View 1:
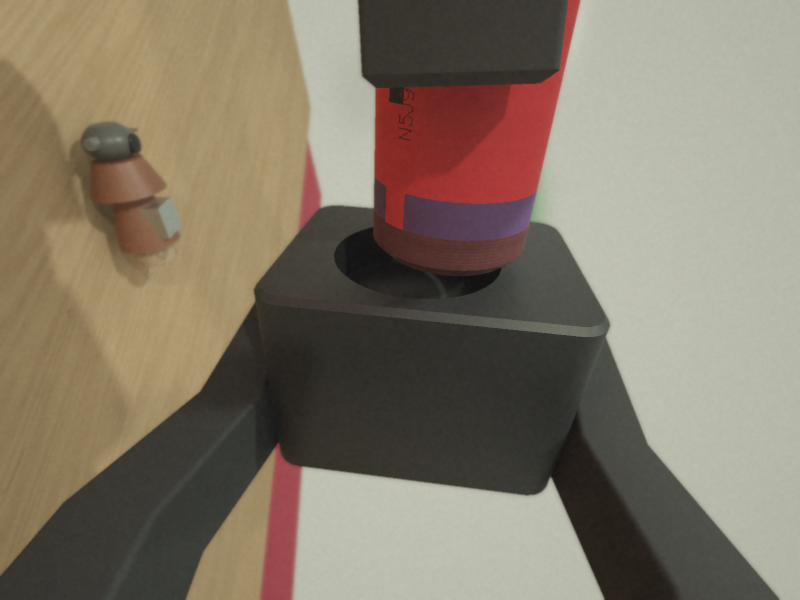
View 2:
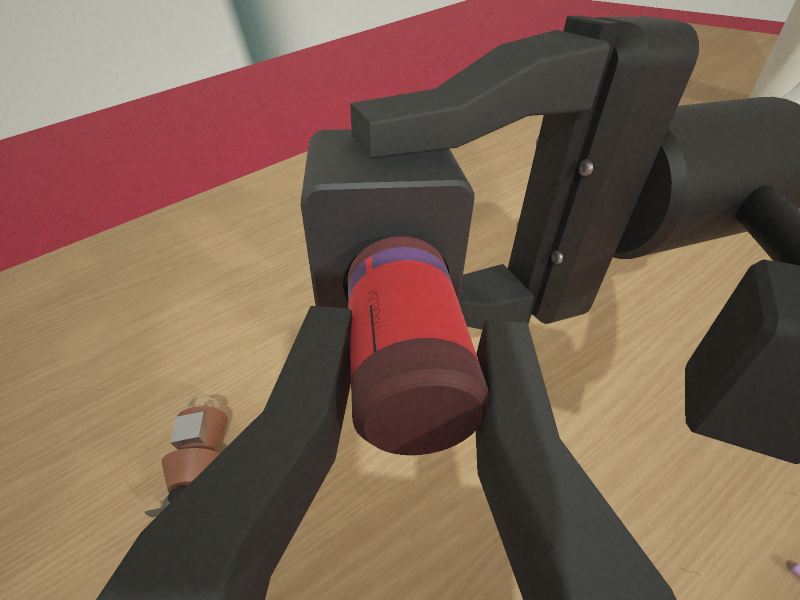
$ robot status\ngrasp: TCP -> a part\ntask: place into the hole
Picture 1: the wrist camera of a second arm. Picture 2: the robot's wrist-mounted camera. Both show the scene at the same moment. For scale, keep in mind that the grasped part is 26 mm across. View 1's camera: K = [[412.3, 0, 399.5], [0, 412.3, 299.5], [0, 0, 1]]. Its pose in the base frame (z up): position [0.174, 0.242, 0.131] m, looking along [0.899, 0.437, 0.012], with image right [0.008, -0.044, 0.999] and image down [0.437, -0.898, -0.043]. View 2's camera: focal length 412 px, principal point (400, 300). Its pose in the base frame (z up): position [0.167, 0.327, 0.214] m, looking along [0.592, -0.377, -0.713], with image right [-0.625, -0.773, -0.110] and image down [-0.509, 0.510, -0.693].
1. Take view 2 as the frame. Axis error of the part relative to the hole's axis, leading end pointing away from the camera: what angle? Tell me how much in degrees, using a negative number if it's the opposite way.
0.0
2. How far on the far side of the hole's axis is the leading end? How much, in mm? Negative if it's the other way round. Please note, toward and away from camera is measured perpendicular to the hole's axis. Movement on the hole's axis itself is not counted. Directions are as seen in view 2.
-5.0
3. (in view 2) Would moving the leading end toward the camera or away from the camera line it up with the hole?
Away
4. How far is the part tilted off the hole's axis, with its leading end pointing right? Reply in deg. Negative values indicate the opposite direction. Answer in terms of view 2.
0.2
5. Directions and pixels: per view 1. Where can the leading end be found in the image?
(446, 246)
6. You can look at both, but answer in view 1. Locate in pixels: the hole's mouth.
(417, 255)
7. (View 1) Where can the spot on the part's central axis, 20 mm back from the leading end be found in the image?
(461, 125)
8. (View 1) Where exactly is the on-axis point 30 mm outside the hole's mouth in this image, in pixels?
(432, 63)
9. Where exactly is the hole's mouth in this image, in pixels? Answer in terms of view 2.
(397, 284)
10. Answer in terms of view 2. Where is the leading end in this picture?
(396, 274)
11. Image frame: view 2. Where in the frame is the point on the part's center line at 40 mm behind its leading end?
(419, 398)
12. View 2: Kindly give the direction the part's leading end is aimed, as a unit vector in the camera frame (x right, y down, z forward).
[-0.11, -0.64, 0.76]
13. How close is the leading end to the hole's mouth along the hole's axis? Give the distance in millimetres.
2.1 mm
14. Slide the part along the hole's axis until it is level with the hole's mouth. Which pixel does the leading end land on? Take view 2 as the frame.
(396, 269)
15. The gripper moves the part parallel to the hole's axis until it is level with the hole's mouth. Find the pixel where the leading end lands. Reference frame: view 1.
(445, 256)
